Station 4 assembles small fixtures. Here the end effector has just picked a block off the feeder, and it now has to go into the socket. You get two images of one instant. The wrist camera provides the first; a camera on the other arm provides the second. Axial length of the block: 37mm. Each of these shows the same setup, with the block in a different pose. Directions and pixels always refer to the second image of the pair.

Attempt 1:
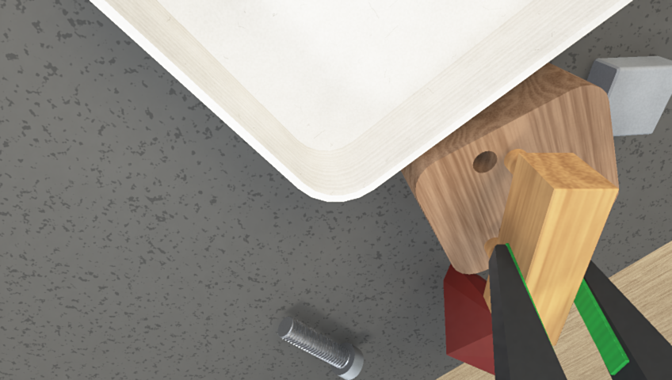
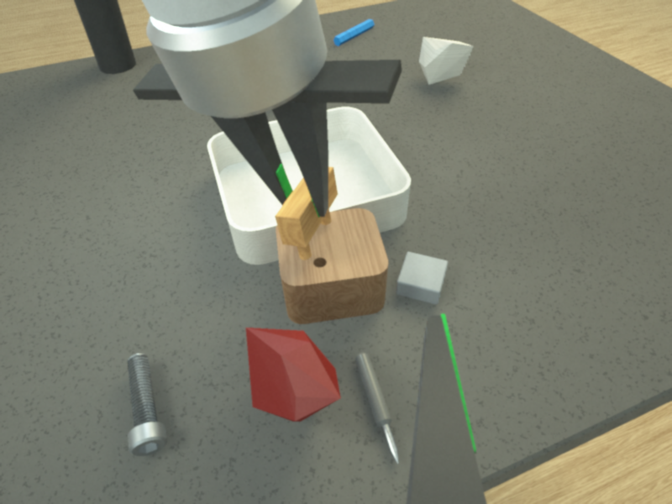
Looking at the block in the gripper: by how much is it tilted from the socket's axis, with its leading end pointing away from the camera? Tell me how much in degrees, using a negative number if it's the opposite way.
-7
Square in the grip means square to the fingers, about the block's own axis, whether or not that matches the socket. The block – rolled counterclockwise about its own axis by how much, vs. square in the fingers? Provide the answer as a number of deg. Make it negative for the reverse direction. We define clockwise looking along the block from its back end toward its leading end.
0
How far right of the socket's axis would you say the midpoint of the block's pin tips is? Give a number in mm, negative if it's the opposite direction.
0
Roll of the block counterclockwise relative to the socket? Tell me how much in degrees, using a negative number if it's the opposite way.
-29
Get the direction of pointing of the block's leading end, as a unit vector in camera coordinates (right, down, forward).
[0.14, 0.75, 0.65]
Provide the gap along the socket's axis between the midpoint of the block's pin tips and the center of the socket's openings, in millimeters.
4 mm

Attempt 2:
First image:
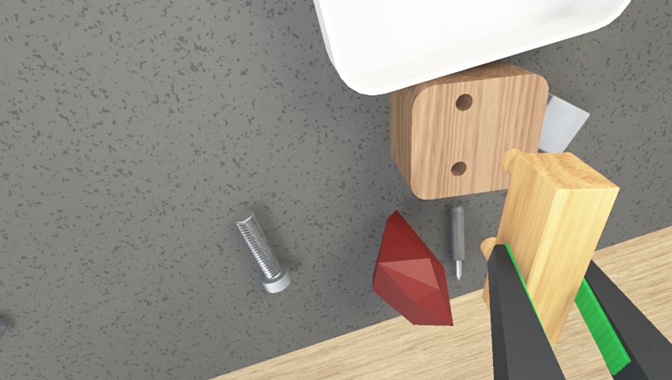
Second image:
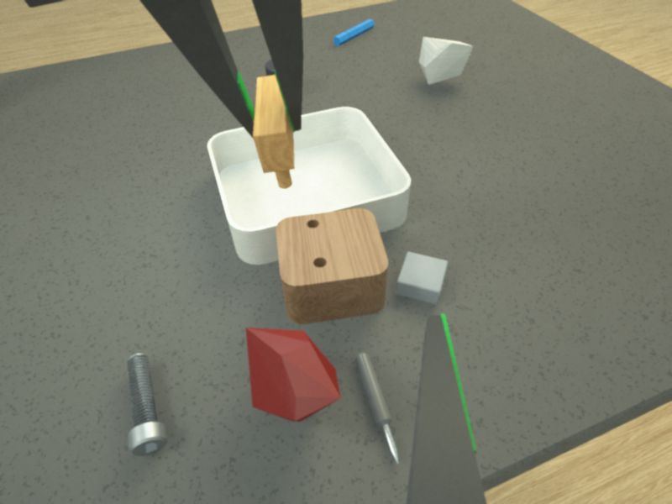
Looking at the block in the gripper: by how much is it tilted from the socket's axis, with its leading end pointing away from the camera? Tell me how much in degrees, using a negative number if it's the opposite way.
0
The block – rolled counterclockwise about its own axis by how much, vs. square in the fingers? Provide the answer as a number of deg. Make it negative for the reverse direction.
0
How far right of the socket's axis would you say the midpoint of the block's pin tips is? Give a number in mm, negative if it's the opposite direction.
-13
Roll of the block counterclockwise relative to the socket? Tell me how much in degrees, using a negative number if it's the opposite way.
-5
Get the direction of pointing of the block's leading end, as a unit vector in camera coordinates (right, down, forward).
[0.11, 0.66, 0.75]
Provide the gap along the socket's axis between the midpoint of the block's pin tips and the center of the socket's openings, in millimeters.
62 mm

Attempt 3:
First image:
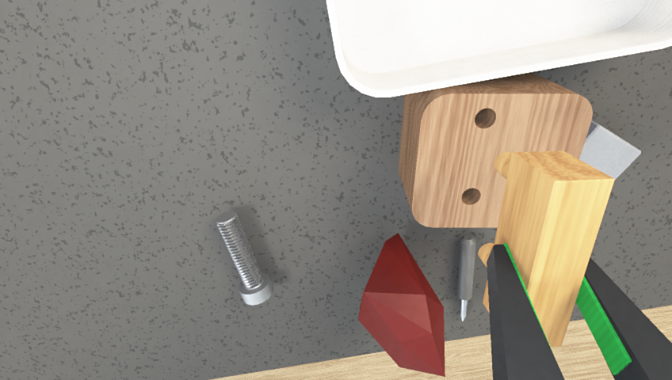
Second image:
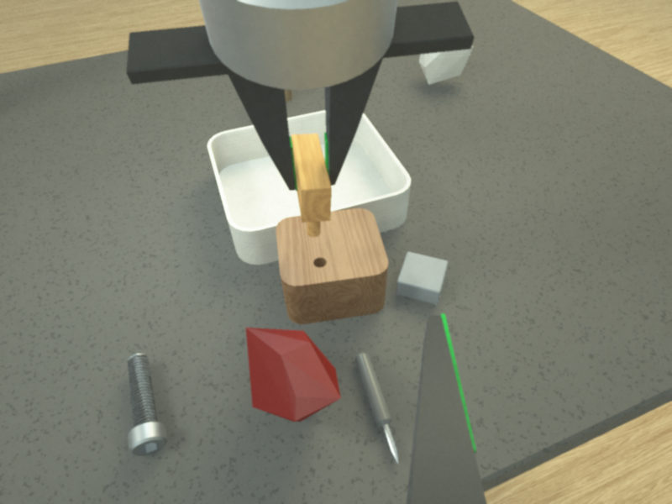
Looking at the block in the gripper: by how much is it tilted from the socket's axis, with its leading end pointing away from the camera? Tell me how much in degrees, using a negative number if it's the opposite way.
-4
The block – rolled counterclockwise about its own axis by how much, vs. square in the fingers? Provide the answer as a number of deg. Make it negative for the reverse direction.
0
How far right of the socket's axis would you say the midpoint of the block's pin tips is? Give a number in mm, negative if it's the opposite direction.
-2
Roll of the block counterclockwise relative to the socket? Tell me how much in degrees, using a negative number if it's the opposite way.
0
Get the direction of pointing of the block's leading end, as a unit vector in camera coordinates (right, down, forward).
[-0.04, 0.72, 0.69]
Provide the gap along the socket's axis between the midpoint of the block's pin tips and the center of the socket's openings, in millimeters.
30 mm

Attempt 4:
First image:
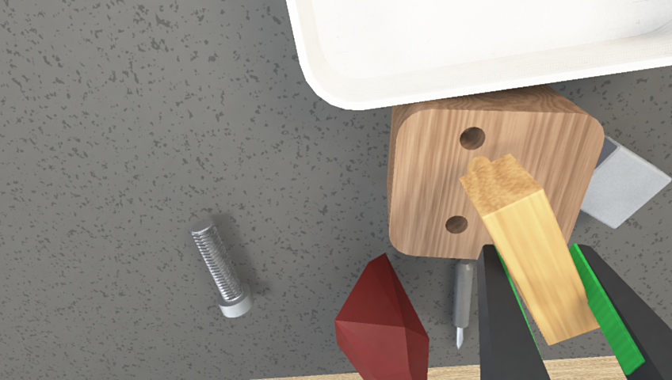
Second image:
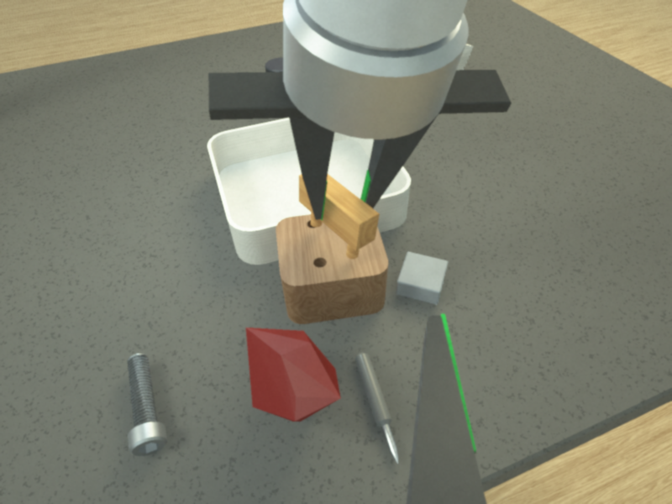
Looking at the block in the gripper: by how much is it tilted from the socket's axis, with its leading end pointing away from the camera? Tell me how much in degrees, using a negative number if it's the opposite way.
-1
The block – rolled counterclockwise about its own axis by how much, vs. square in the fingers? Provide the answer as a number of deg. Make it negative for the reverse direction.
32
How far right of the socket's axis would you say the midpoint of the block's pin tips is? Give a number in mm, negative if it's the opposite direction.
11
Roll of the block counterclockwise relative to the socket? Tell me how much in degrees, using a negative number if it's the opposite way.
32
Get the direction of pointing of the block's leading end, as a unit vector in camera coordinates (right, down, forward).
[-0.06, 0.68, 0.73]
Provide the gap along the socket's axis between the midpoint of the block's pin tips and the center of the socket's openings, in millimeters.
5 mm

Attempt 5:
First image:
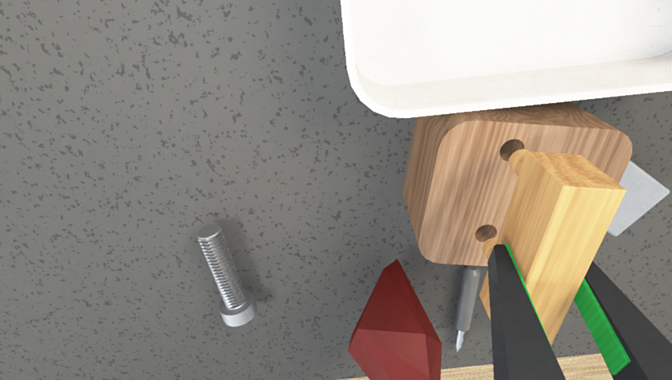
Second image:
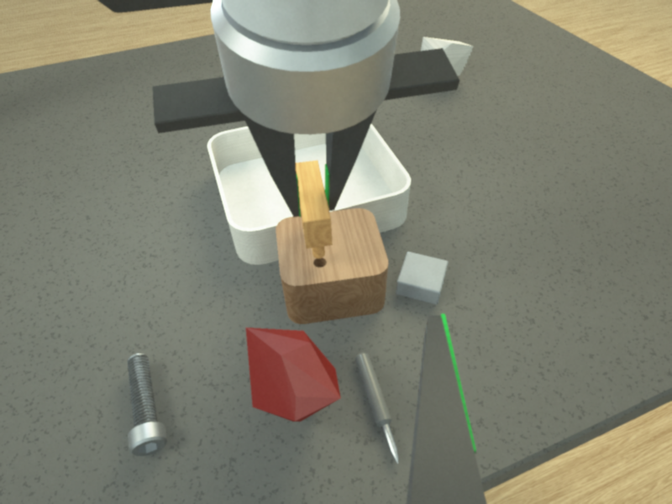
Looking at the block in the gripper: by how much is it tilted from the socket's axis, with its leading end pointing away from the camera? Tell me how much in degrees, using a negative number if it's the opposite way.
0
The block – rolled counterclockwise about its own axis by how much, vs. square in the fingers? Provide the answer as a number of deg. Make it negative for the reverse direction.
-4
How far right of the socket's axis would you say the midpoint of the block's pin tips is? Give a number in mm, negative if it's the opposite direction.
0
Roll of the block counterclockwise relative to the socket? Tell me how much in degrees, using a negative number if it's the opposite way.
0
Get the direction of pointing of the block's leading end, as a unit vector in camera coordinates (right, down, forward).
[0.03, 0.68, 0.73]
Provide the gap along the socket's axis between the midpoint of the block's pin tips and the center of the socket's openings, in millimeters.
7 mm
